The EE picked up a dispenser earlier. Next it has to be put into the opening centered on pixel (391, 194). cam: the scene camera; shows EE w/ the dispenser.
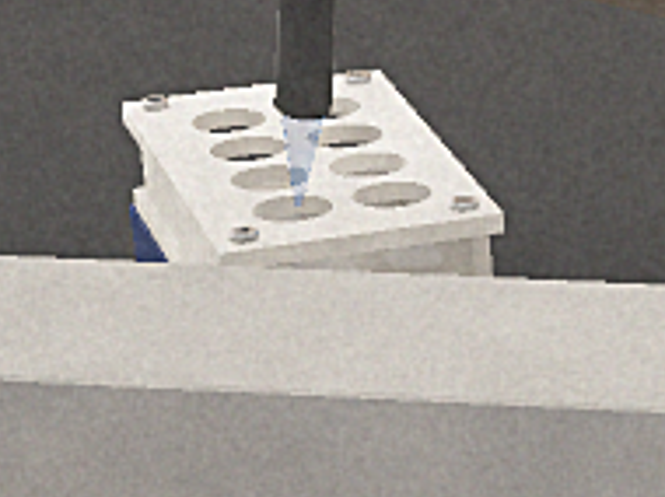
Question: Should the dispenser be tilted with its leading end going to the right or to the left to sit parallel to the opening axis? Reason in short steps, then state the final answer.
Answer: Leading end at [298, 204]
30 mm back along its center line: [305, 41]
If it were straight, that would be at [279, 39]
The difference has a component of 25.8 px to the right
At about 5.89 px/mm, that's 25.8 / 5.89 = 4.4 mm
Its rear end leans asin(4.4 / 30) = 8° that way, so its leading end points to the left
Final answer: right
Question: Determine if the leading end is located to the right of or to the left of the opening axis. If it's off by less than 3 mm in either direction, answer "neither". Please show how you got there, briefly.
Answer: Leading end at [298, 204], opening at [391, 194]
Gap along the axis ≈ 1.2 mm
Pushed straight in, it lands at [298, 211]
Its miss has a component of 94.3 px to the left
Scale that way ≈ 5.71 px/mm
Offset = 94.3 / 5.71 = 16.5 mm
Final answer: left
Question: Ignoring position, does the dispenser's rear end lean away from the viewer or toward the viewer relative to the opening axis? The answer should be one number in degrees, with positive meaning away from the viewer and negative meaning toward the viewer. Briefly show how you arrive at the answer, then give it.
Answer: If it were straight, the dispenser would be seen about 71° from end-on
It's seen about 69° from end-on
Its rear end leans 71 - 69 = 2° toward the viewer, so its leading end points away from the viewer
Final answer: -2
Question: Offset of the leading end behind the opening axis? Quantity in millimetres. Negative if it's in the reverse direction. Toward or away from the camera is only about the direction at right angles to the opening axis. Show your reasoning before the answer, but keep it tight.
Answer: Leading end at [298, 204], opening at [391, 194]
Gap along the axis ≈ 1.2 mm
Pushed straight in, it lands at [298, 211]
Its miss has a component of 9.6 px toward the viewer
Scale that way ≈ 1.85 px/mm
Offset = 9.6 / 1.85 = 5.2 mm
Final answer: -5.2
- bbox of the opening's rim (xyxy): [351, 181, 431, 207]
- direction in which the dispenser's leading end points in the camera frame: [-0.15, 0.86, 0.48]
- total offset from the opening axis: 17.3 mm
